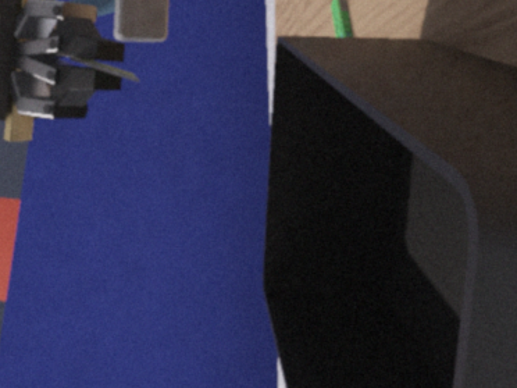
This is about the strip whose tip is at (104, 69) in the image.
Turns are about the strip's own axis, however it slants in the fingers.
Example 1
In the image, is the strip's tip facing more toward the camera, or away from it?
Toward
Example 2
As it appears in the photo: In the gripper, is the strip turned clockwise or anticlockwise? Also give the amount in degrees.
Clockwise, 13°
